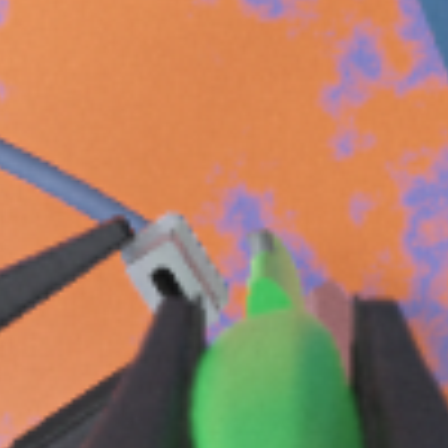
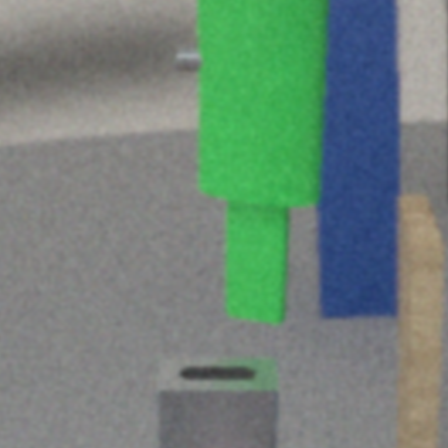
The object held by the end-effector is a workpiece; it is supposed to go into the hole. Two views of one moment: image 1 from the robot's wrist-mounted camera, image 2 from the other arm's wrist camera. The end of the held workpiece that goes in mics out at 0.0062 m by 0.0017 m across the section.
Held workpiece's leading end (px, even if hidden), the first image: [278, 265]
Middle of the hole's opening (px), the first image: [172, 293]
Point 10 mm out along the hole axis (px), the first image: [171, 307]
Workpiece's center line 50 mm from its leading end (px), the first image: [278, 370]
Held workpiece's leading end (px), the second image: [255, 316]
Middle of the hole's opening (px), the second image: [217, 373]
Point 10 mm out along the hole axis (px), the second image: [217, 271]
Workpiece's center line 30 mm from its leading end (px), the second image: [261, 24]
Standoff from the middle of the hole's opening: 0.3 mm
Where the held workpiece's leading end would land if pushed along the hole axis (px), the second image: [255, 319]
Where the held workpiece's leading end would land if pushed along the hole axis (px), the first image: [278, 265]
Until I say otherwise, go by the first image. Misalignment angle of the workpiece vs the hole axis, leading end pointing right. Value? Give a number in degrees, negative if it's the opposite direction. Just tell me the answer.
4
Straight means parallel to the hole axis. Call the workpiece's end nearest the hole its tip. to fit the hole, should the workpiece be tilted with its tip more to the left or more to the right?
left
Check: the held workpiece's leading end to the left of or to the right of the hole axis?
Right
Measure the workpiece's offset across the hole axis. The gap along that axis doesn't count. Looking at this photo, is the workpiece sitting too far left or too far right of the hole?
It's sitting too far right.
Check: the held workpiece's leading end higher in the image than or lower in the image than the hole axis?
Higher
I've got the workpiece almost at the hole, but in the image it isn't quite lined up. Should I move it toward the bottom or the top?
bottom
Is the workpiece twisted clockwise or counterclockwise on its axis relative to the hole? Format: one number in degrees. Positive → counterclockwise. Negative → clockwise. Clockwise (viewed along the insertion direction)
-17
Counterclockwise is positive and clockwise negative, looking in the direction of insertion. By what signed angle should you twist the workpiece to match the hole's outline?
+17°
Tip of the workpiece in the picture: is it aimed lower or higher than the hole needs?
higher
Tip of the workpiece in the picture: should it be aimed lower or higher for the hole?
lower
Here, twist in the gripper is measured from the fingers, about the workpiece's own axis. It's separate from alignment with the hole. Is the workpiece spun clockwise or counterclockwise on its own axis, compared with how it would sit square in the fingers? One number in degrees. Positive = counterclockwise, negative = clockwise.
14
